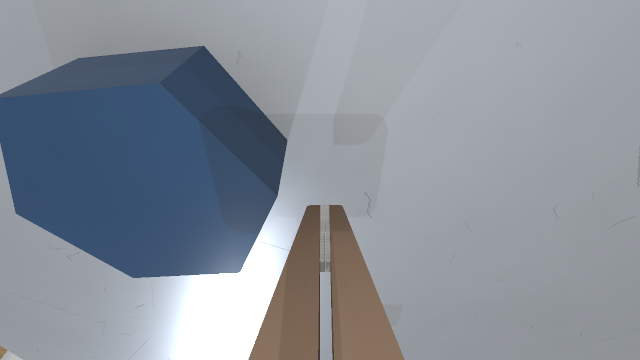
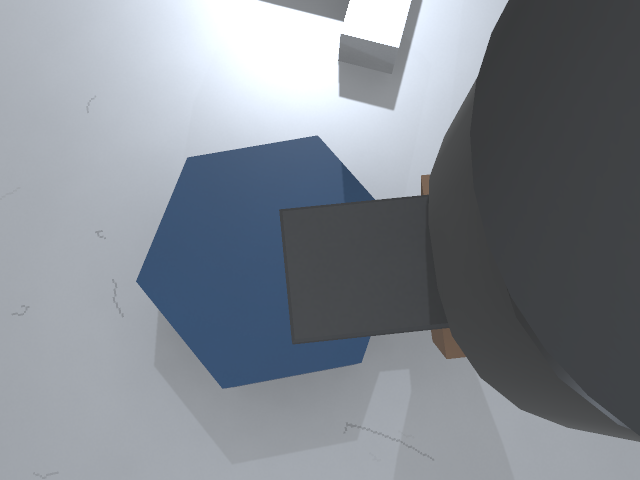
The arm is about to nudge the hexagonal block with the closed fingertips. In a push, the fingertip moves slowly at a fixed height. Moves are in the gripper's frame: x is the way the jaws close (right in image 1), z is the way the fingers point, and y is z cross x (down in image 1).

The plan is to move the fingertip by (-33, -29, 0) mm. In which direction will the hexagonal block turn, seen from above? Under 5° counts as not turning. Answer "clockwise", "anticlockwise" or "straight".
anticlockwise
